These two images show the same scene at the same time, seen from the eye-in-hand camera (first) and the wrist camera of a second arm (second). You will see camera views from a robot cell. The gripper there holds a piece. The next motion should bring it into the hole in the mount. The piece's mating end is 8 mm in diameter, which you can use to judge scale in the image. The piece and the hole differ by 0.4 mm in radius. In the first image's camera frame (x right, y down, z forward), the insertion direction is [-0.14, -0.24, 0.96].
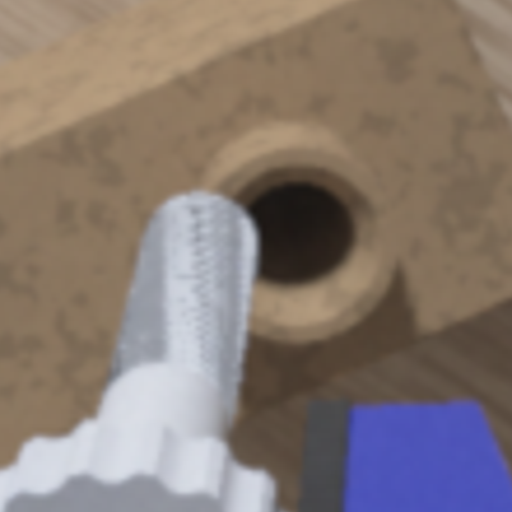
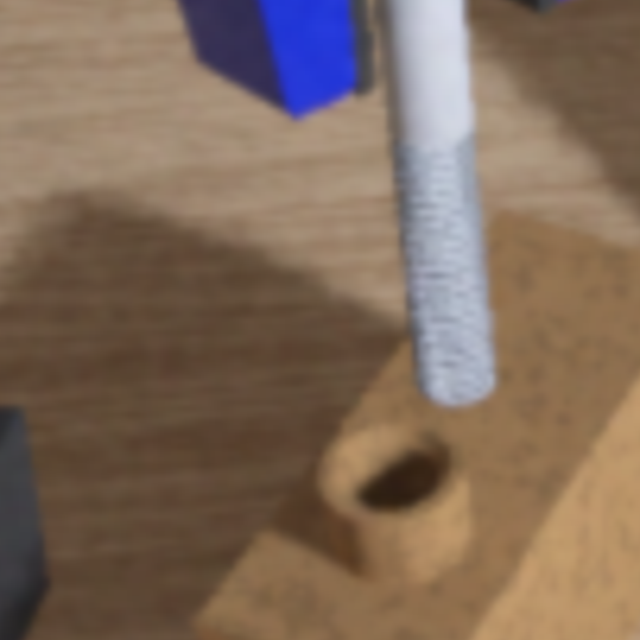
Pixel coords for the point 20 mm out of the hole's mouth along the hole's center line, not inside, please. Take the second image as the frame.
(368, 323)
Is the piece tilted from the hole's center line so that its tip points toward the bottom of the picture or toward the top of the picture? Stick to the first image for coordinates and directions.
Up
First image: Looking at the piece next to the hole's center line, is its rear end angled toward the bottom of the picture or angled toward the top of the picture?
Down
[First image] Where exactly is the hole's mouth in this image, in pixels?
(298, 245)
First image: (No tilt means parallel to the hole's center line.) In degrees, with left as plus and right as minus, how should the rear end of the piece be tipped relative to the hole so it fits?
-6°
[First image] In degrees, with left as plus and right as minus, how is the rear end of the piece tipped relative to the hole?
+6°
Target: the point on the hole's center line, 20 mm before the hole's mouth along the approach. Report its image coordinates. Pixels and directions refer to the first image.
(318, 319)
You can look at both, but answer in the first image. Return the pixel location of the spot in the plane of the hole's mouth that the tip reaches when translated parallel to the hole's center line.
(197, 215)
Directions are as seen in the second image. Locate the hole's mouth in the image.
(391, 467)
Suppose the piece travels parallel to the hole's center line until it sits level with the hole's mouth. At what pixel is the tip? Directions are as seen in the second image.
(463, 443)
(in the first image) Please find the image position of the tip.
(201, 244)
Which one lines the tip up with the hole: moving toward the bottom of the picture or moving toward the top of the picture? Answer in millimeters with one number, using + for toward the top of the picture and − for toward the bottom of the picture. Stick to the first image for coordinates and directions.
-2.5
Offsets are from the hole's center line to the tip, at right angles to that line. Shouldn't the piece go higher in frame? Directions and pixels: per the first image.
No
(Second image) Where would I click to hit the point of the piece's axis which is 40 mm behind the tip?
(419, 19)
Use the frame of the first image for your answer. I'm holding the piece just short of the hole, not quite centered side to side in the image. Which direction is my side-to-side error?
Leftward.
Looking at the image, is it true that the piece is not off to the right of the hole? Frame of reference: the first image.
Yes
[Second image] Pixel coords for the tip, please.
(455, 382)
